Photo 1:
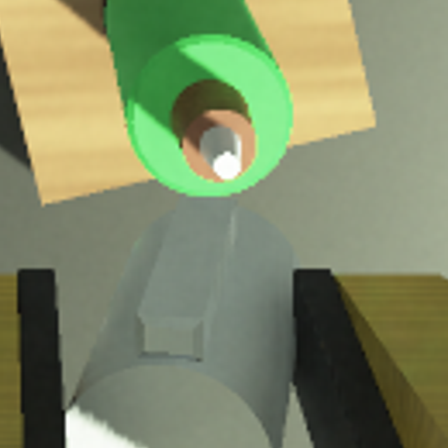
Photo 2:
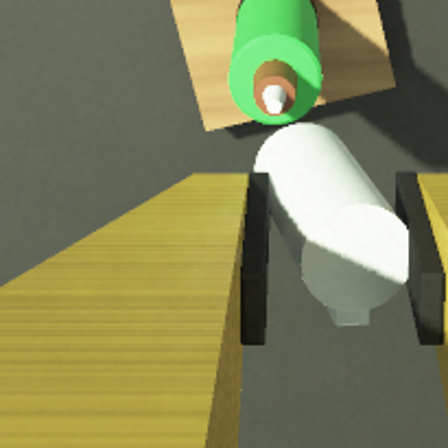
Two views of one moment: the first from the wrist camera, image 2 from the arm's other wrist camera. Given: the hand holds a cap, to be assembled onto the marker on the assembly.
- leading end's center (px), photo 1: (214, 286)
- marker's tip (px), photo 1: (227, 166)
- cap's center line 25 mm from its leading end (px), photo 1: (174, 430)
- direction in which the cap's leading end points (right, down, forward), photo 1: [0.18, -0.16, 0.97]
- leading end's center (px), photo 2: (301, 168)
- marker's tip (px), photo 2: (274, 107)
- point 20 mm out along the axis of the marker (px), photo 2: (273, 148)
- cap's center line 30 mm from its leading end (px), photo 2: (355, 256)
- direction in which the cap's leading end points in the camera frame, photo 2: [-0.18, -0.27, 0.94]
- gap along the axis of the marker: 28.8 mm
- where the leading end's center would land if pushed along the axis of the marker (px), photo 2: (299, 106)
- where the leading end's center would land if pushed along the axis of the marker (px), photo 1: (181, 166)

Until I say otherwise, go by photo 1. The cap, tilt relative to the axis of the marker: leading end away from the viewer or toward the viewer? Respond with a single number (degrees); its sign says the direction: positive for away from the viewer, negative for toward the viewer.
3

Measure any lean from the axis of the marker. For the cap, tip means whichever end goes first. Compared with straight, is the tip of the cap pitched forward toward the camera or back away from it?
The tip is pitched back away from the camera.

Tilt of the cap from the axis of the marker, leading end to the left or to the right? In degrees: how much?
right, 10 degrees
